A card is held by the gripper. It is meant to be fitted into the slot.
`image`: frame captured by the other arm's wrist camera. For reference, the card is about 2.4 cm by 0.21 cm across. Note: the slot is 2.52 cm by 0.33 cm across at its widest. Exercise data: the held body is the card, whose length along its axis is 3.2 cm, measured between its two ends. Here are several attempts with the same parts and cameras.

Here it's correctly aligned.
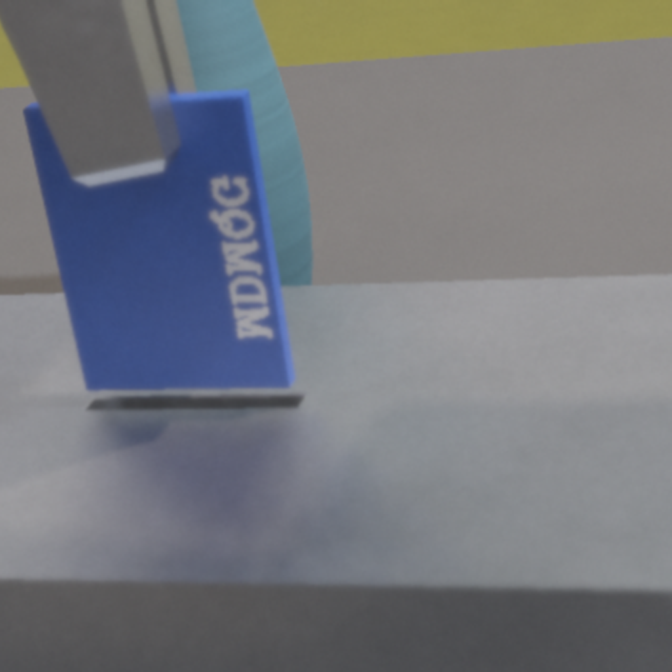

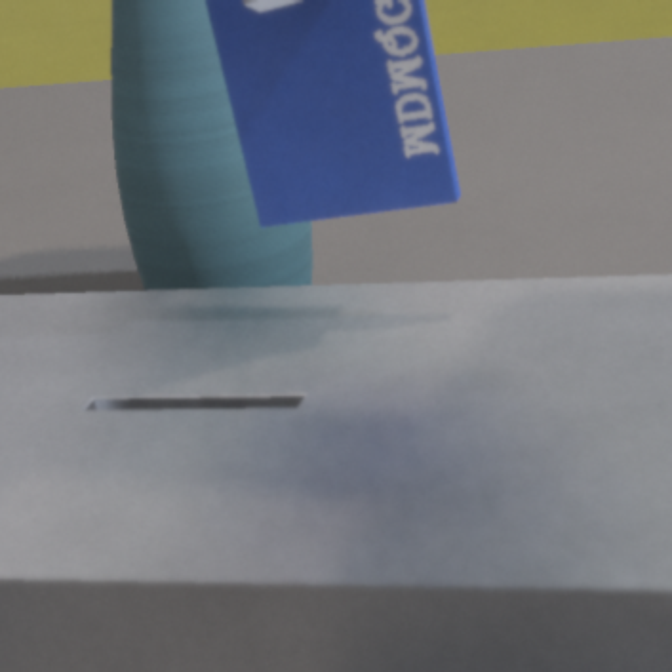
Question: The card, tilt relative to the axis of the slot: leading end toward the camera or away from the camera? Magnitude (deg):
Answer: Toward, 2 deg
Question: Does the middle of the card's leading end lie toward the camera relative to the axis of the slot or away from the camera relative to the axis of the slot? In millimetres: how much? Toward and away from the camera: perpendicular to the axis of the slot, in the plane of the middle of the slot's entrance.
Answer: Away, 17 mm
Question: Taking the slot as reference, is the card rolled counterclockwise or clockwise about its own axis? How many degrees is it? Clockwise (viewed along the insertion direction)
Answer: 0 deg
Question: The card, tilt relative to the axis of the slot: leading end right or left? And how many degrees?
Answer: Right, 4 deg
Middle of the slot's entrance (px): (192, 402)
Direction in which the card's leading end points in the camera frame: [0.21, 0.86, 0.47]

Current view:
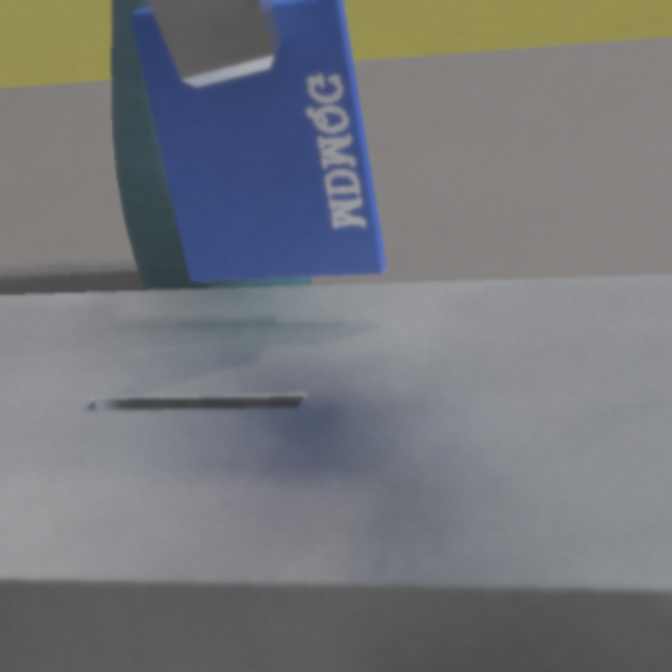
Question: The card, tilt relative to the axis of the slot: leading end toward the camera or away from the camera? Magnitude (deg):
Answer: Away, 3 deg
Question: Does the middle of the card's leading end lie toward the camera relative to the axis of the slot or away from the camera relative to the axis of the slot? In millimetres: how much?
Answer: Away, 18 mm
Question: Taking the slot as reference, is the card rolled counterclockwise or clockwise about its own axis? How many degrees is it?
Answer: Clockwise, 2 deg
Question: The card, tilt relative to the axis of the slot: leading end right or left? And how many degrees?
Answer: Right, 2 deg
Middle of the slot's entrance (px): (192, 402)
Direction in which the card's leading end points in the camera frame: [0.16, 0.82, 0.54]

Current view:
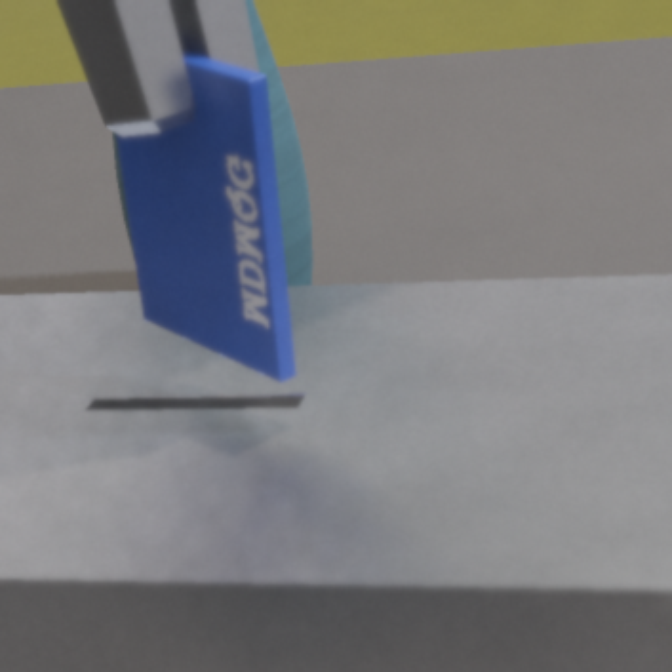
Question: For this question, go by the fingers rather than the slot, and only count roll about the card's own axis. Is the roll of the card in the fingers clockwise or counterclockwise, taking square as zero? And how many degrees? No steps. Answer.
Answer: Counterclockwise, 5 deg
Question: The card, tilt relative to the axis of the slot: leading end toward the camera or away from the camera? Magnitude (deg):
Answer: Away, 4 deg
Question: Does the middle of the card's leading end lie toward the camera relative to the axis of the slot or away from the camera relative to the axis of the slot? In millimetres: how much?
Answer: Toward, 2 mm
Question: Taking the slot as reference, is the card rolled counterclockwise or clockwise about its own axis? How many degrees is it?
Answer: Clockwise, 34 deg
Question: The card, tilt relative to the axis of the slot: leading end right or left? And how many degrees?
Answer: Left, 3 deg
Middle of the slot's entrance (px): (192, 402)
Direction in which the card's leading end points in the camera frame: [0.07, 0.83, 0.55]

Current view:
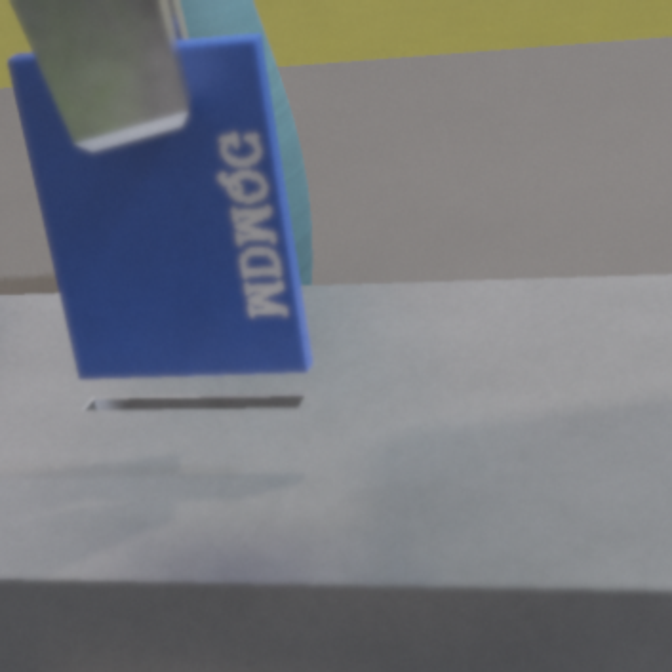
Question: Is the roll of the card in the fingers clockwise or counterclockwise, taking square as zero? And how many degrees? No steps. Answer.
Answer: Clockwise, 15 deg
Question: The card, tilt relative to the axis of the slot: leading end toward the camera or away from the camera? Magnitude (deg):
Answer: Toward, 1 deg
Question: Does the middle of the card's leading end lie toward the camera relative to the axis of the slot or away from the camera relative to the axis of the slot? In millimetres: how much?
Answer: Toward, 19 mm
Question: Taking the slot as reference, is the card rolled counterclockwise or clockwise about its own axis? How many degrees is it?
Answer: Counterclockwise, 1 deg
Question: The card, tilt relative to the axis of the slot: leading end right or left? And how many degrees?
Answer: 0 deg
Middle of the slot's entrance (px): (192, 402)
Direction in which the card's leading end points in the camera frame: [0.13, 0.86, 0.49]

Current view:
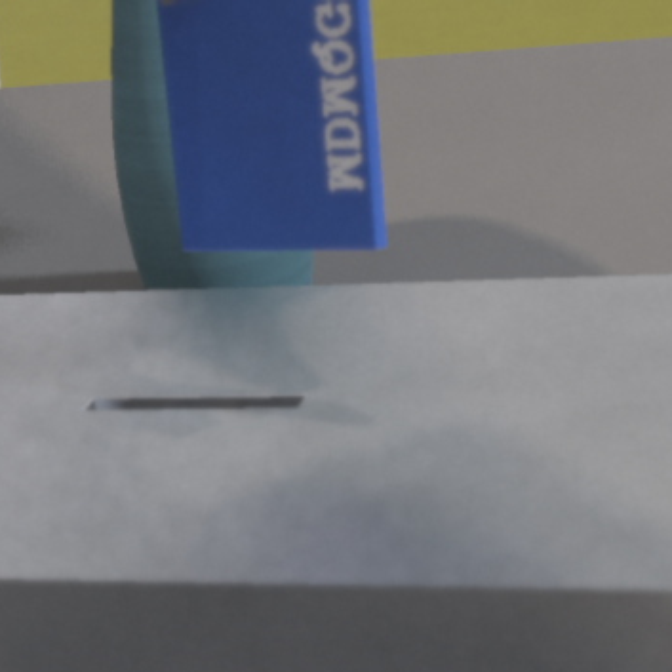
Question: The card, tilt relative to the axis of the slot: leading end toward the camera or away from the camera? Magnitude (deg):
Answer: Toward, 13 deg
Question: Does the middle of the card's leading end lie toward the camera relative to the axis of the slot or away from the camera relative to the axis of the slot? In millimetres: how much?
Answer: Toward, 5 mm
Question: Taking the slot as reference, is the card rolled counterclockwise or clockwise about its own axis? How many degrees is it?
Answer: Clockwise, 15 deg
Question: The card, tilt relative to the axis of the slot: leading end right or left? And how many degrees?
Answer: Left, 4 deg
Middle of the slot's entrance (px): (192, 402)
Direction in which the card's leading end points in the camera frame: [0.08, 0.95, 0.30]

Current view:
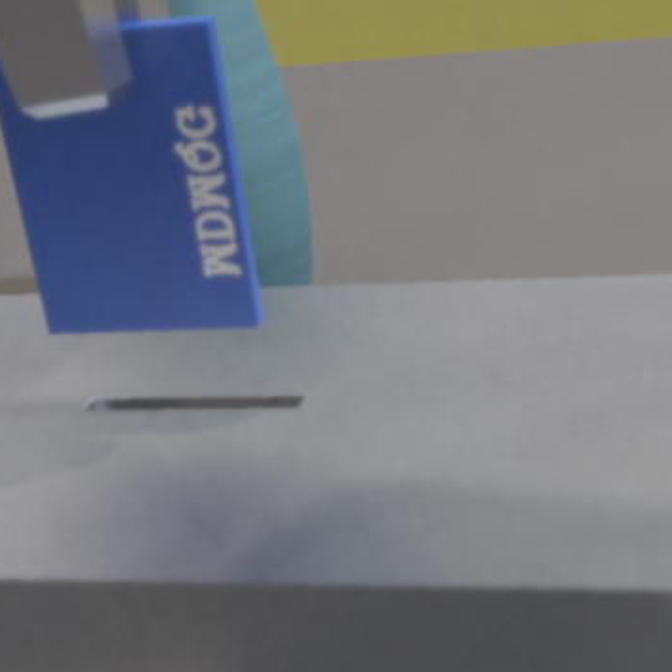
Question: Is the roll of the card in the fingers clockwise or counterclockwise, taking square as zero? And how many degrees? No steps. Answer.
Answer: Counterclockwise, 12 deg
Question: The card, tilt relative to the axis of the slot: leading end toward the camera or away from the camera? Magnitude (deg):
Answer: 0 deg
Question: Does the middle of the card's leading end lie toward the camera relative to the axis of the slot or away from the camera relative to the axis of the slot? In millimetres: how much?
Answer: Toward, 1 mm
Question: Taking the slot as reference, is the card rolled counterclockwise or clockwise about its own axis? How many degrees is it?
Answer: Counterclockwise, 1 deg
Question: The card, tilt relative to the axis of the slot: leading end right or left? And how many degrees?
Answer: 0 deg
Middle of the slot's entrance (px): (192, 402)
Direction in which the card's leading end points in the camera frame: [0.13, 0.85, 0.50]

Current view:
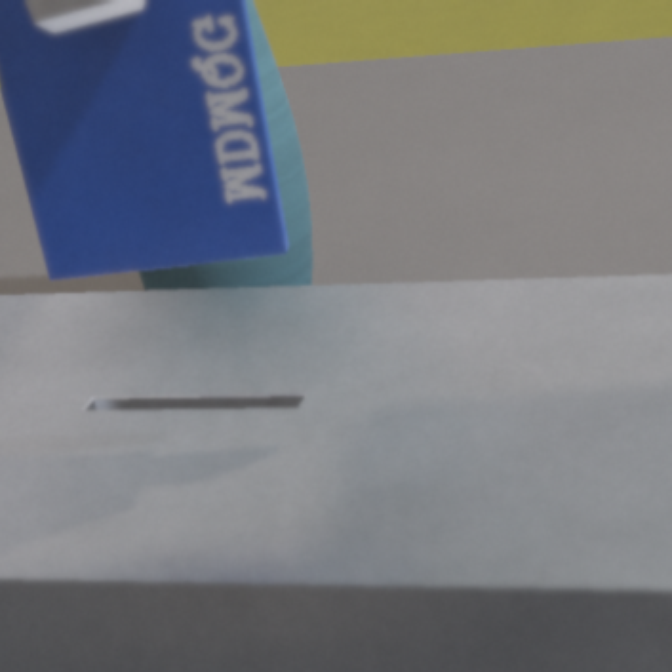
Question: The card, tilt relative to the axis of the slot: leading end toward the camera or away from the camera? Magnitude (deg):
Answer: Away, 3 deg
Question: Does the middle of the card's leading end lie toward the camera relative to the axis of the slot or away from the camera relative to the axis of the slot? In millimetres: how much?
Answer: Toward, 13 mm
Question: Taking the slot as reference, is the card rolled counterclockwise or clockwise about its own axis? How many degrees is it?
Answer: Counterclockwise, 11 deg
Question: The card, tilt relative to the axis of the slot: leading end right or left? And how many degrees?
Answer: Right, 1 deg
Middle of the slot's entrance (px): (192, 402)
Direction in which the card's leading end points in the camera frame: [0.14, 0.82, 0.55]
